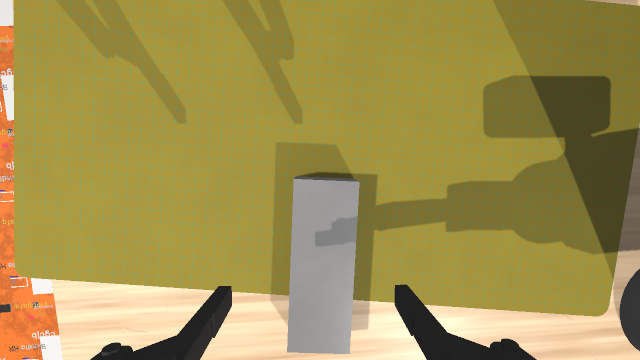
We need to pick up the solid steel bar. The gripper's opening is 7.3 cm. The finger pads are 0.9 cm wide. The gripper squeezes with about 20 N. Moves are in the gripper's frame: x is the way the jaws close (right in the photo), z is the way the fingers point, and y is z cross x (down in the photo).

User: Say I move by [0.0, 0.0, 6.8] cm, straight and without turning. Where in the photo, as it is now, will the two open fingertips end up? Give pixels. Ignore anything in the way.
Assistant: [260, 248] and [367, 247]

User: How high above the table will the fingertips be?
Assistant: 2.3 cm

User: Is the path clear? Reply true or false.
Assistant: true
